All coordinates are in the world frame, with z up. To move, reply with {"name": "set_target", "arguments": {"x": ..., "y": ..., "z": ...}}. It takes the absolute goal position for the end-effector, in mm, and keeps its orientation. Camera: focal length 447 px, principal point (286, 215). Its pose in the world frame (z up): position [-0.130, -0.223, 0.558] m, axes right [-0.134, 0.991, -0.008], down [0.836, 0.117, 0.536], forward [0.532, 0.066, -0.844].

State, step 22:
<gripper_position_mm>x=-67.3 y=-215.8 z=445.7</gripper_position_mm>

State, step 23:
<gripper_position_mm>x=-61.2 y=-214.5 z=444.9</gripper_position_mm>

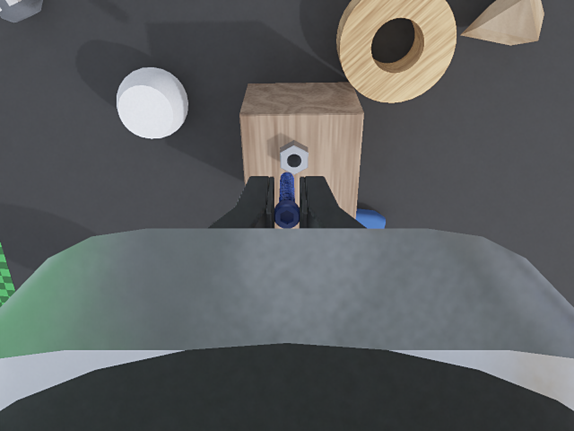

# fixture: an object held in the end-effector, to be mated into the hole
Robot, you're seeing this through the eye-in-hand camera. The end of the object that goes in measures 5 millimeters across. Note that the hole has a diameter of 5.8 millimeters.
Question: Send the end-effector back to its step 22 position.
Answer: {"name": "set_target", "arguments": {"x": -67.3, "y": -215.8, "z": 445.7}}
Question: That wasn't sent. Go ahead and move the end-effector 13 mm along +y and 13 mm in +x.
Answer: {"name": "set_target", "arguments": {"x": -48.2, "y": -201.5, "z": 444.9}}
